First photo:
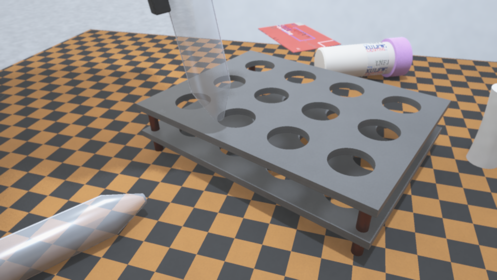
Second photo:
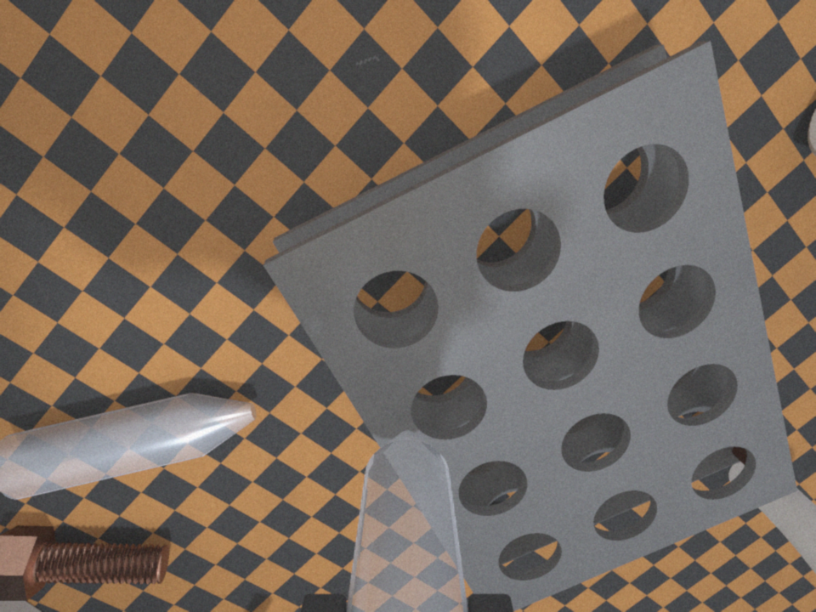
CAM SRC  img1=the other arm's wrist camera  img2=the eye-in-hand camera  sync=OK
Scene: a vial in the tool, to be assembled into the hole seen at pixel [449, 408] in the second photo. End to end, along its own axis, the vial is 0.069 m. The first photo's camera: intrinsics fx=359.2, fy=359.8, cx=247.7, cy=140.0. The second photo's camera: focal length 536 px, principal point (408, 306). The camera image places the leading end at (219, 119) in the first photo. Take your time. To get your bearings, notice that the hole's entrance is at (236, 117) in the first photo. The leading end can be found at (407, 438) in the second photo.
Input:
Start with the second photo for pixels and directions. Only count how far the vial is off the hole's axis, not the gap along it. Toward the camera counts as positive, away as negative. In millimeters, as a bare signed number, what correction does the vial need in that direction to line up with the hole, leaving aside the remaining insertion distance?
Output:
2.4

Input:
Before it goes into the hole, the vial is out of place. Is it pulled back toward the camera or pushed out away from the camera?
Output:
Pushed out

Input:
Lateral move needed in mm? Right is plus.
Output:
12.1 mm

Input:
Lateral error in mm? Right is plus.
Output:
-12.1 mm

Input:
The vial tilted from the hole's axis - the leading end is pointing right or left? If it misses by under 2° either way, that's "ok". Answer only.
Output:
Right

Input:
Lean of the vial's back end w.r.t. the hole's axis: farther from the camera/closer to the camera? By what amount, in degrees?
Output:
Closer, 10°

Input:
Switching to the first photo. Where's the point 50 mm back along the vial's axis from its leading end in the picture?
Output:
(191, 10)

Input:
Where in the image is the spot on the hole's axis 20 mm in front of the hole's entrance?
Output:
(234, 80)

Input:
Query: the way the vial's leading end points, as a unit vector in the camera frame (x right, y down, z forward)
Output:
[0.18, 0.86, 0.48]

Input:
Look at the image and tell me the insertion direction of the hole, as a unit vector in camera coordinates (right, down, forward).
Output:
[0.02, 0.83, 0.55]

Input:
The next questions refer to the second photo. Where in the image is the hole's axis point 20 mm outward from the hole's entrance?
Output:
(465, 460)

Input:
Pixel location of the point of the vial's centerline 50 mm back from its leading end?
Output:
(407, 599)

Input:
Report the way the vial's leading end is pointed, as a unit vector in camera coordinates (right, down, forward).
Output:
[0.00, -0.27, 0.96]

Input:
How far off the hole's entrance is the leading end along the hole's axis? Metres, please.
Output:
0.0047 m

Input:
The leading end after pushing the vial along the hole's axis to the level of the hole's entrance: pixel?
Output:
(405, 427)

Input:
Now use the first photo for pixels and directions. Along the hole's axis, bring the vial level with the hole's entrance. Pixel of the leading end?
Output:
(219, 127)

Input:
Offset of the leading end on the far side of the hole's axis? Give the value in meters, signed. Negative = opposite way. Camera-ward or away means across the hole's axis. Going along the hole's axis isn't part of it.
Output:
-0.0089

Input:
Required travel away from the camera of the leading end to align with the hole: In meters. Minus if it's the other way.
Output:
0.0089

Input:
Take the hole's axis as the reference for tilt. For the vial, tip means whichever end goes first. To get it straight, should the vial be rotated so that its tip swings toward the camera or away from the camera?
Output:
Away from the camera

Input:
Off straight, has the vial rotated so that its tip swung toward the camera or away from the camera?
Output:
Toward the camera
